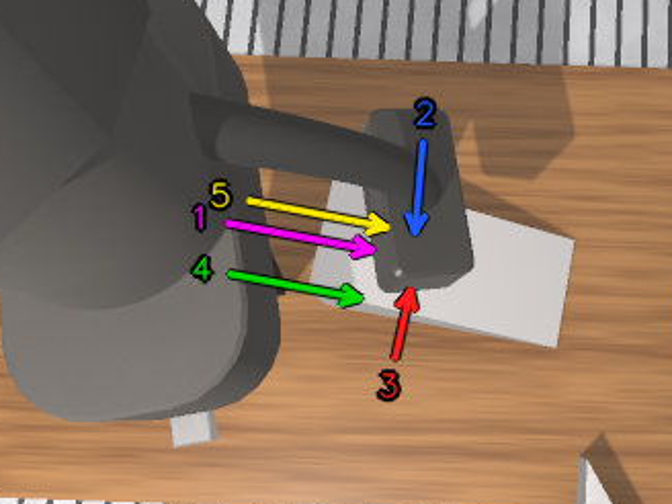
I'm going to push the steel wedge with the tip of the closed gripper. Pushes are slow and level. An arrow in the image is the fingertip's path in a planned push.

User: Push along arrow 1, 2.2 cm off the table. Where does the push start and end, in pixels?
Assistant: From [228, 223] to [371, 250]

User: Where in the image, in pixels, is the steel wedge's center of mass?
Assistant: [416, 260]

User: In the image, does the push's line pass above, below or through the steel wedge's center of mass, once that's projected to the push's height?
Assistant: Through it

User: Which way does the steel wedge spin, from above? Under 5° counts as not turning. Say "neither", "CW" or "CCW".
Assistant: neither
